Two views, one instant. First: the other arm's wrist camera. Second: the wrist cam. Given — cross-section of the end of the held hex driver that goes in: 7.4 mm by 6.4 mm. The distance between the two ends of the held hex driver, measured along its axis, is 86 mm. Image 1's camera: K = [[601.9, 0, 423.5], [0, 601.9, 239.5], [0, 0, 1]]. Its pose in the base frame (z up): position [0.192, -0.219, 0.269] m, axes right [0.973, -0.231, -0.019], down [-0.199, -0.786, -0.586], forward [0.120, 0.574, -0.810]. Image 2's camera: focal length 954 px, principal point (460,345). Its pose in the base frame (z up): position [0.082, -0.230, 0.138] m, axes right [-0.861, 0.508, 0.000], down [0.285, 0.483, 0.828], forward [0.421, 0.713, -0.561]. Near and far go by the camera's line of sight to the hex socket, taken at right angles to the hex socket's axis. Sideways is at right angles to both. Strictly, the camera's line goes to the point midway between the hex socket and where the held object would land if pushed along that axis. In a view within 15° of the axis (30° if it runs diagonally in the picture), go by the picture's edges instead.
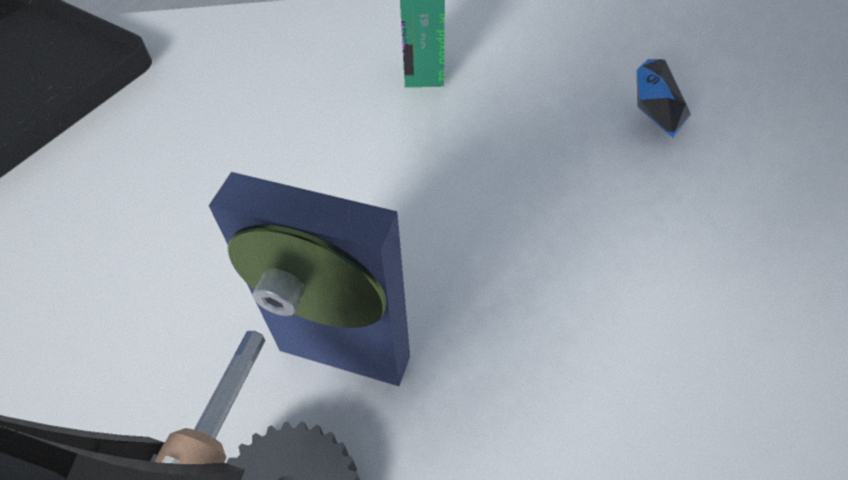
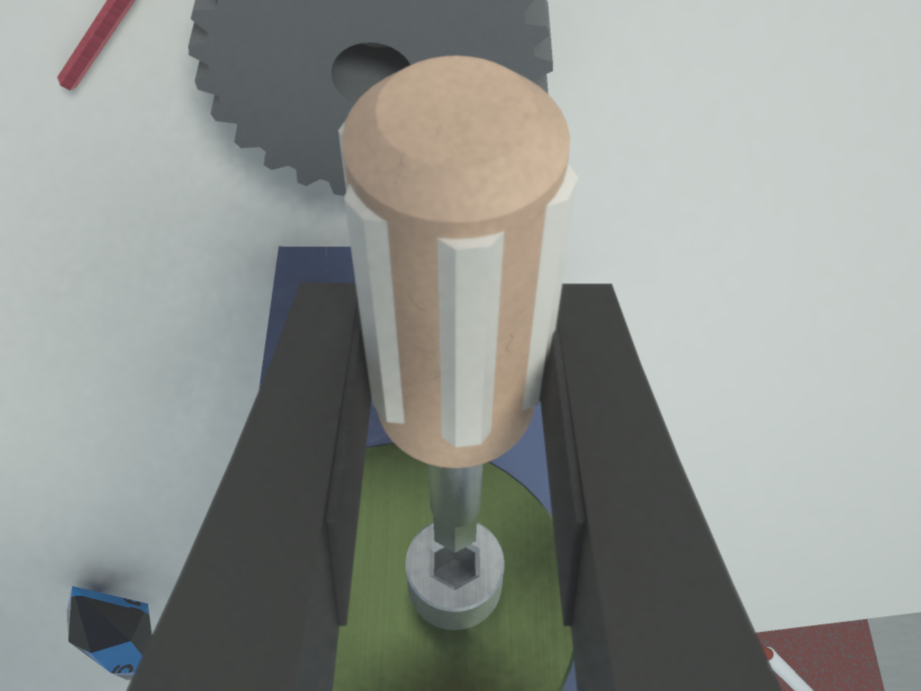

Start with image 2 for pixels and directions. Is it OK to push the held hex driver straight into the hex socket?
Yes. It's lined up and straight, so guide it straight in.
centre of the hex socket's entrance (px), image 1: (273,303)
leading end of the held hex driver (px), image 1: (256,334)
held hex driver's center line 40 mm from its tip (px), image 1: (199,444)
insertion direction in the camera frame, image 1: [0.30, -0.78, 0.55]
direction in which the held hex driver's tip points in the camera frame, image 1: [0.30, -0.78, 0.55]
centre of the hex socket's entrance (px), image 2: (454,562)
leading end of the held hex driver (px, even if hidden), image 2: (455,531)
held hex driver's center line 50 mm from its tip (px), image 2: (455,352)
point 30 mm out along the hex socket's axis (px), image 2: (455,482)
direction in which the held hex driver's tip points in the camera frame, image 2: [-0.01, 0.56, 0.83]
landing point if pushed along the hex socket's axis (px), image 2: (454,562)
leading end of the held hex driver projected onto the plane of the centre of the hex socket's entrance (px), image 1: (273,303)
